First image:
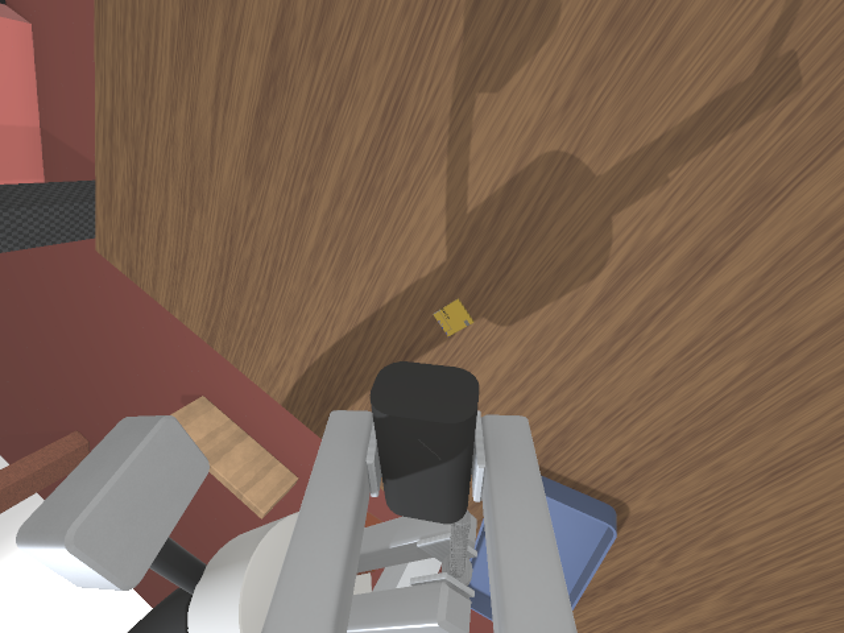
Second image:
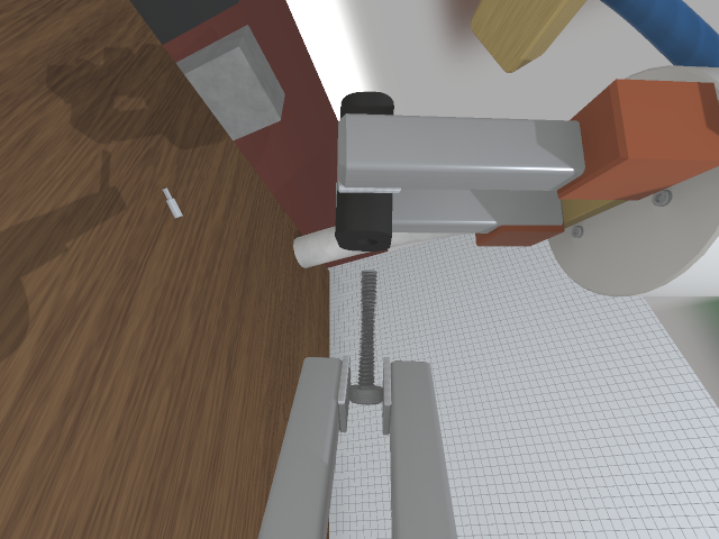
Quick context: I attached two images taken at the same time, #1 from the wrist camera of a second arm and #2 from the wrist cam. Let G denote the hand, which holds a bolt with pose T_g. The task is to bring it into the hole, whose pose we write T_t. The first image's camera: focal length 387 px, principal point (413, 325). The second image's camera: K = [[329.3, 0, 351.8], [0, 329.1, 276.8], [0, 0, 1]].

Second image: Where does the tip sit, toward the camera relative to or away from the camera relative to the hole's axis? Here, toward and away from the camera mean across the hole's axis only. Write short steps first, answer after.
The second image: tip at (369, 271), hole at (367, 242)
The first image: tip at (461, 515), hole at (425, 495)
Let g be the gap along the axis, d the offset away from the second image's camera, and s the offset to the right in the second image
s ≈ 0.8 mm
In the second image it looks 10.3 mm out along the axis: 0.96 g + 0.26 d = 10.3
In the first image it looks 10.7 mm across the axis (right is positive): 0.99 d - 0.17 s = 10.7
Solving: g = 7.8 mm, d = 10.9 mm
Answer: away
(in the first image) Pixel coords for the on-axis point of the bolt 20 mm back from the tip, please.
(458, 544)
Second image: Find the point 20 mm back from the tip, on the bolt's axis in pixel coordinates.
(367, 328)
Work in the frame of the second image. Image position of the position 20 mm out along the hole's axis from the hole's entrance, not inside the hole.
(365, 303)
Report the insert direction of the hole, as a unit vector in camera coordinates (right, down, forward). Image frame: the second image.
[0.03, -0.99, 0.16]
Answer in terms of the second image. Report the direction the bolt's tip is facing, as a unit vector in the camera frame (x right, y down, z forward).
[0.03, -0.99, 0.16]
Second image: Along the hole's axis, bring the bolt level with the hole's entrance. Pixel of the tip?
(369, 250)
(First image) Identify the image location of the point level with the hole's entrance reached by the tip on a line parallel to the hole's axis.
(462, 503)
